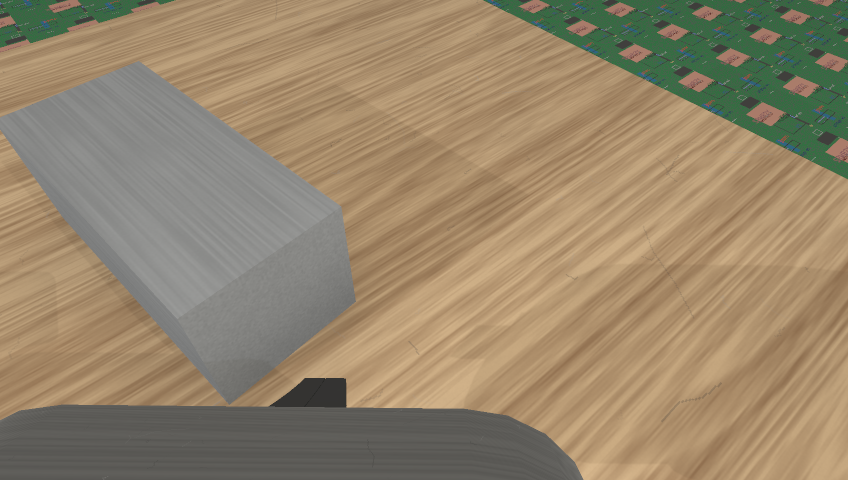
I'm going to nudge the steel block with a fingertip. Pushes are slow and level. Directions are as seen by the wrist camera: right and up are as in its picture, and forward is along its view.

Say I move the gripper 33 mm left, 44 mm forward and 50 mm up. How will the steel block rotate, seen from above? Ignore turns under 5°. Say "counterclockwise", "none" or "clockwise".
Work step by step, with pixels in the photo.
The push goes from (326, 390) to (252, 206).
In the photo, it goes mostly up.
The center of mass is at (178, 212). Projected to the push's height, it's at (162, 178).
The push's line passes right of the center of mass.
Pushing up, right of the center of mass, turns it counterclockwise.
Answer: counterclockwise

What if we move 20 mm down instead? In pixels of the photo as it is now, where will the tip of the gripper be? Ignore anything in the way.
(326, 470)

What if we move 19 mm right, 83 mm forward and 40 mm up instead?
(409, 235)

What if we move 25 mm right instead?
(424, 390)
